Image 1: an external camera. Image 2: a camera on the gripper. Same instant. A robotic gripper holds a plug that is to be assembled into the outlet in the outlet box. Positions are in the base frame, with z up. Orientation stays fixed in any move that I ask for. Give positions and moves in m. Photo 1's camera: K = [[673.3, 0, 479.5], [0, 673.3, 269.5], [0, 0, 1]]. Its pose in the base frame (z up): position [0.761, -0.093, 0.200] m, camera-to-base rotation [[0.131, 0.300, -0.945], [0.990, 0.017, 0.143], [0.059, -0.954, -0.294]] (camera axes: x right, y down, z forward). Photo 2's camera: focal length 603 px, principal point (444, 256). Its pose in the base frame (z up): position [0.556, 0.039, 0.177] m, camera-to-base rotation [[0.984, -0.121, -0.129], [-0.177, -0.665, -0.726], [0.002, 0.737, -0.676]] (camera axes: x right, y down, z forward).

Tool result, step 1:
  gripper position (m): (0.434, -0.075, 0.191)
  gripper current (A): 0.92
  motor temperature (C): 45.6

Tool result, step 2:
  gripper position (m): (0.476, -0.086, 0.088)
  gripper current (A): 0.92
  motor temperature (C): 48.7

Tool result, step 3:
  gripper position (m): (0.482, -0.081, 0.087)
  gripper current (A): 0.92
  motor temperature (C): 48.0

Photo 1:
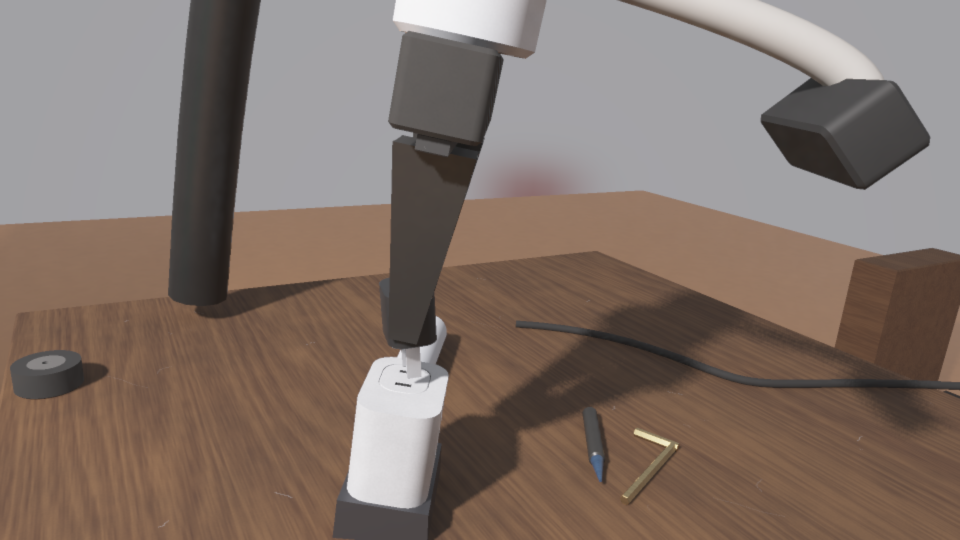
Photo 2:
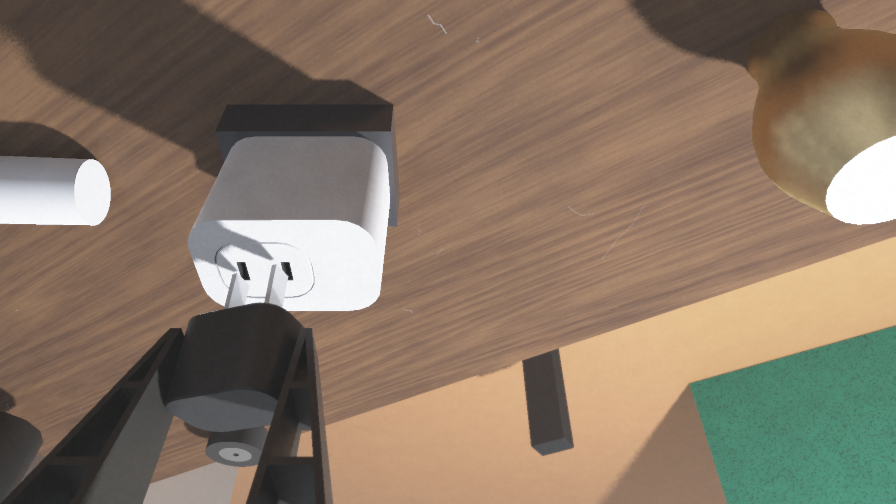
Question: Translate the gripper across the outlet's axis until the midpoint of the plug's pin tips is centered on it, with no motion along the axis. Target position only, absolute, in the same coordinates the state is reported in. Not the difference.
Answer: (0.482, -0.083, 0.087)

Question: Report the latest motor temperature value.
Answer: 48.0 C

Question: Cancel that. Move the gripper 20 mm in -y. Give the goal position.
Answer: (0.482, -0.101, 0.087)

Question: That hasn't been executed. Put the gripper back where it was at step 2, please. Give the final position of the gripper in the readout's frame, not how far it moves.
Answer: (0.476, -0.086, 0.088)
